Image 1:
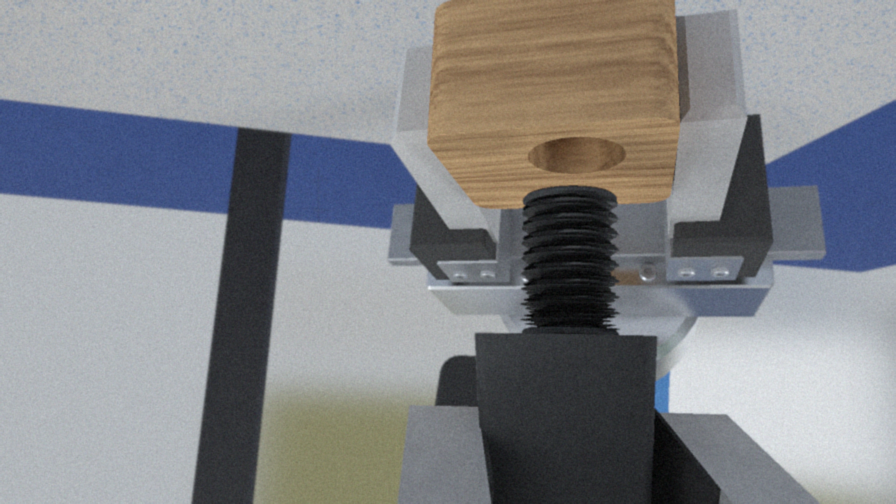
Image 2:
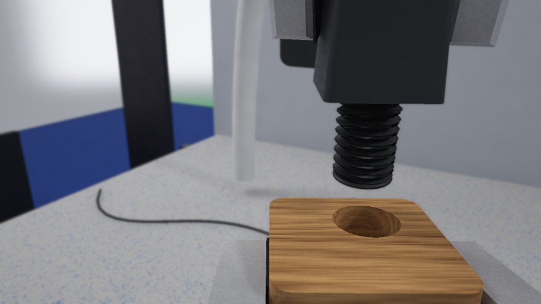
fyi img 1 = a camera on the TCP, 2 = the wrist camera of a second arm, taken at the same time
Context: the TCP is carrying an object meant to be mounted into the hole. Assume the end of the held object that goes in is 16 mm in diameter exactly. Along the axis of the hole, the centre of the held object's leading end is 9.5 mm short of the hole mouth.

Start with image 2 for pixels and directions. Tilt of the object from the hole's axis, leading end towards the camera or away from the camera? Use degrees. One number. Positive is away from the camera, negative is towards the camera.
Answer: 4
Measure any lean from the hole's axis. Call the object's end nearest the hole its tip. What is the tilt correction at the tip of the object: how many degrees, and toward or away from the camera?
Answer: 4° toward the camera
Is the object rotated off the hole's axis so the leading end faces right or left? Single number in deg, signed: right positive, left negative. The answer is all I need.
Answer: -1
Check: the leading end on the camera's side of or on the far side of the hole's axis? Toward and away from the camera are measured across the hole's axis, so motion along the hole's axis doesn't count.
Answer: Far side
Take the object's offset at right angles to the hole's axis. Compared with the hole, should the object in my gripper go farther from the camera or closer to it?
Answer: It should go closer to the camera.
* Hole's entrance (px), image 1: (576, 156)
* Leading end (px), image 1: (569, 197)
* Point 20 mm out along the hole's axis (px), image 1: (576, 266)
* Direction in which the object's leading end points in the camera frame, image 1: [0.03, -0.98, 0.17]
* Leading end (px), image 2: (361, 177)
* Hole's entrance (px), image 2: (366, 220)
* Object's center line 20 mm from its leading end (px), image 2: (369, 103)
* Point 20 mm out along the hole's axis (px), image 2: (373, 145)
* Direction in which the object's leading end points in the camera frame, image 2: [-0.01, 0.93, 0.37]
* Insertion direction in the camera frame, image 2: [-0.01, 0.95, 0.31]
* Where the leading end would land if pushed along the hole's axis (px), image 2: (358, 209)
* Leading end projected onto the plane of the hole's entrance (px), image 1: (569, 143)
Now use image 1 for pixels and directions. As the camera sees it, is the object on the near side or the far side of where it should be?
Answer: the near side
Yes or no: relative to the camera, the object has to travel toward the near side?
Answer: No
